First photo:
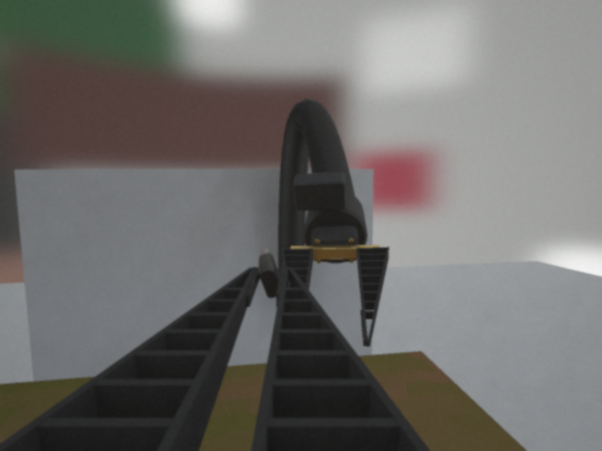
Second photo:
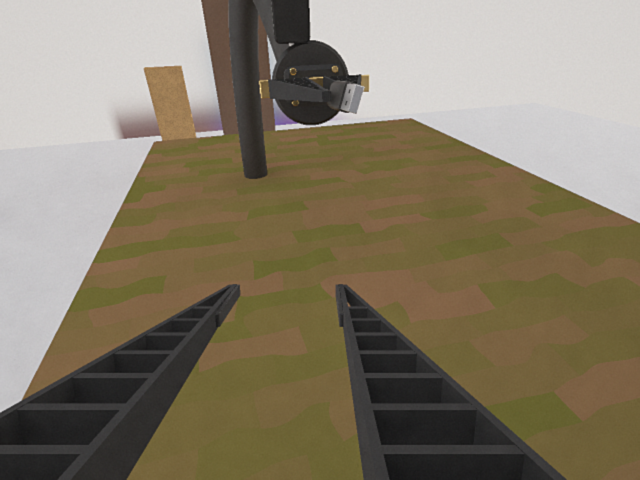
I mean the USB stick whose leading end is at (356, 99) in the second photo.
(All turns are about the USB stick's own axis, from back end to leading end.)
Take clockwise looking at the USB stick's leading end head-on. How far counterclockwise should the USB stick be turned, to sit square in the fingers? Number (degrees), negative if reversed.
19
